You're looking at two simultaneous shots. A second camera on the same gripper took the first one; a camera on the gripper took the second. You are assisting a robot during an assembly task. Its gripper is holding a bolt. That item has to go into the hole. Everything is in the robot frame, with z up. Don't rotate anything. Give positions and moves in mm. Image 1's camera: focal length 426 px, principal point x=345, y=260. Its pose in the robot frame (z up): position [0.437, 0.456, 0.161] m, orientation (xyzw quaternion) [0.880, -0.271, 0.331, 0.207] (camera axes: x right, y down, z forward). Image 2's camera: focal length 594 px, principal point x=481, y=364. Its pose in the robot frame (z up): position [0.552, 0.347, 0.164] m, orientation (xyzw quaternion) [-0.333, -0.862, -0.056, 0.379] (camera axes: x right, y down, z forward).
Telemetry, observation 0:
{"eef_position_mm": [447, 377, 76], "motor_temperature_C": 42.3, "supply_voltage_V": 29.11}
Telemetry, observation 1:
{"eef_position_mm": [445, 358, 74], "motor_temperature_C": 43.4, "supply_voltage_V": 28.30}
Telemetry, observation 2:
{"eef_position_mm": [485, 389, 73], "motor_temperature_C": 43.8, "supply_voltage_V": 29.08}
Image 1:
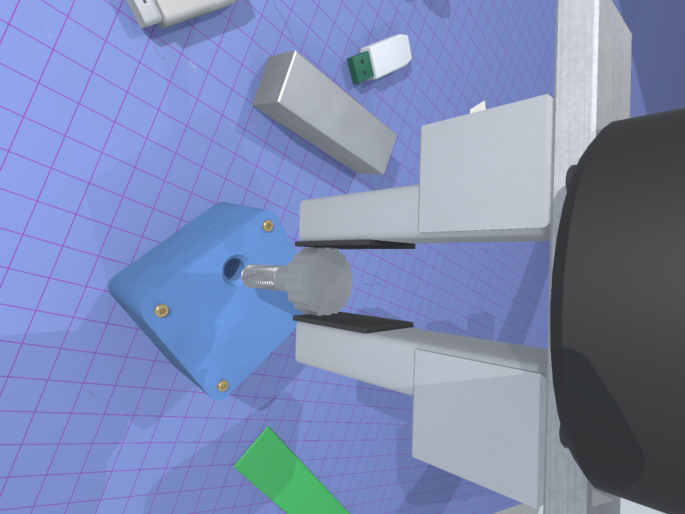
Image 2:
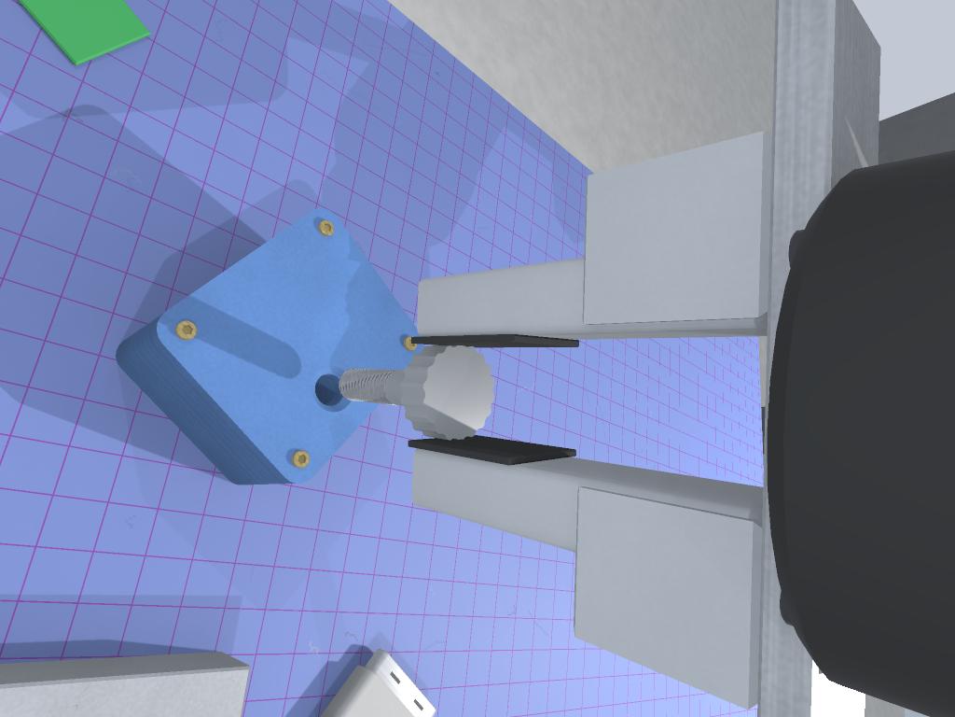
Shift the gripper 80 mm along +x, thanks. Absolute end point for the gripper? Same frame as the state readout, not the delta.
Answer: [565, 389, 73]
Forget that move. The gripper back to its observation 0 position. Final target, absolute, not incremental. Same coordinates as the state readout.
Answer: [447, 377, 76]
